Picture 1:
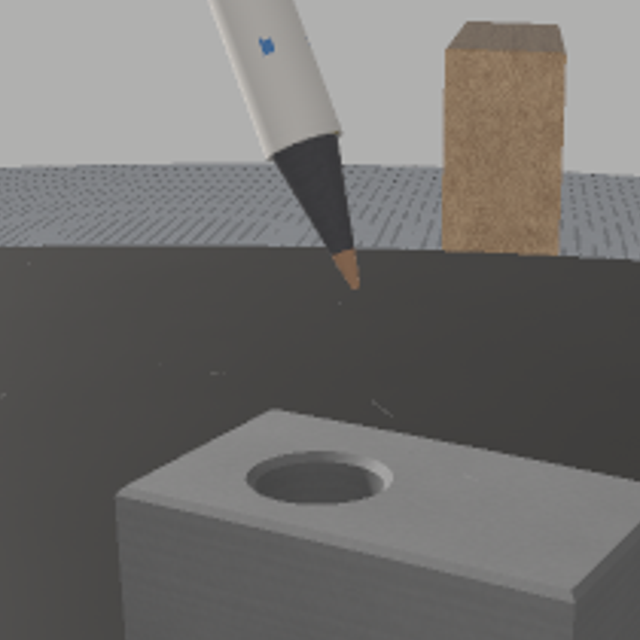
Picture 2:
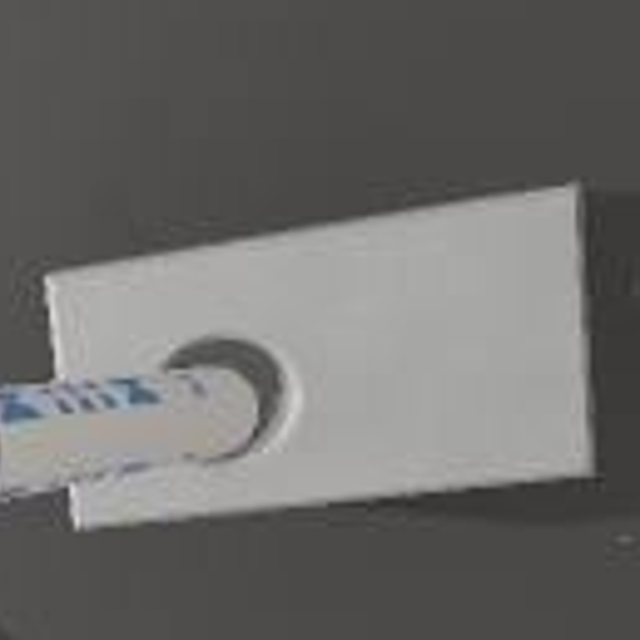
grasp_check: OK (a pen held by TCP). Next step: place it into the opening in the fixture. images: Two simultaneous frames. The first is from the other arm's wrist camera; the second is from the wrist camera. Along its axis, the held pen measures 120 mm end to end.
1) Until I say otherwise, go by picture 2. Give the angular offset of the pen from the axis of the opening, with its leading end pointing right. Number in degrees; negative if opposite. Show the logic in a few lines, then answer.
Leading end at (279,400)
50 mm back along its center line: (42,437)
If it were straight, that would be at (357,468)
The difference has a component of 311.4 px left
At about 13.77 px/mm, that's 311.4 / 13.77 = 22.6 mm
Its tail end leans asin(22.6 / 50) = 27° that way, so its leading end points right
So: 27
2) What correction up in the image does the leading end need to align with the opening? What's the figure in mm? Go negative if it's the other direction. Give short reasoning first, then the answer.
Leading end at (279,400), opening at (224,401)
Gap along the axis ≈ 22.6 mm
Pushed straight in, it lands at (257,382)
Its miss has a component of 19.9 px up in the image
Scale that way ≈ 8.19 px/mm
Offset = 19.9 / 8.19 = 2.4 mm
So: -2.4
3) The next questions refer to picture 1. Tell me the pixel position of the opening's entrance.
(319,476)
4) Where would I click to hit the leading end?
(356,288)
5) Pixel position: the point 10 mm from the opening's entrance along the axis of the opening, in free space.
(318,394)
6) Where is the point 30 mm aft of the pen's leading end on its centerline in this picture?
(266,42)
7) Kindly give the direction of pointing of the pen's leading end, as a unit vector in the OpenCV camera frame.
[0.33, 0.93, 0.17]
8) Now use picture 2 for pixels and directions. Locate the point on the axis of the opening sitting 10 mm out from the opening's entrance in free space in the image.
(230,409)
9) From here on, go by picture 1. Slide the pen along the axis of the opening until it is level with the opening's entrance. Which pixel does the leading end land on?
(356,478)
